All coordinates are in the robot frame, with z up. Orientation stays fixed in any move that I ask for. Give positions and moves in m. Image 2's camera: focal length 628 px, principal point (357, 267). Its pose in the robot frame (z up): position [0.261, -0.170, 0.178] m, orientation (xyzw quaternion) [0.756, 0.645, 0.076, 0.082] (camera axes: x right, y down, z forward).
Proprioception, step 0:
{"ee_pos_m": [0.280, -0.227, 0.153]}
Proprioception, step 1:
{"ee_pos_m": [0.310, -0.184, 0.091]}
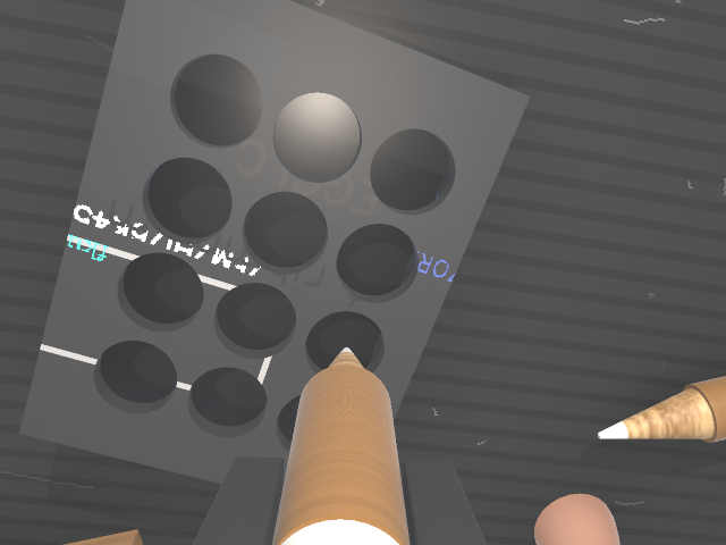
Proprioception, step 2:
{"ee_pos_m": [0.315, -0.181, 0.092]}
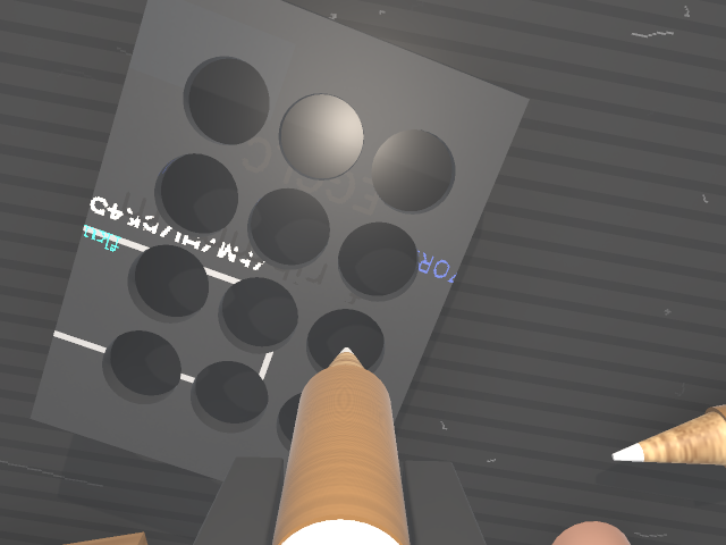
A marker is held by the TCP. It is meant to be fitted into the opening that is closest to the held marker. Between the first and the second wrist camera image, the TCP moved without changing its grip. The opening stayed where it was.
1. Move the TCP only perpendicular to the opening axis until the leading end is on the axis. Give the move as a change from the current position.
[0.000, 0.000, 0.000]
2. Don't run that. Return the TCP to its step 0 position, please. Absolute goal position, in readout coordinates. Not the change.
[0.280, -0.227, 0.153]
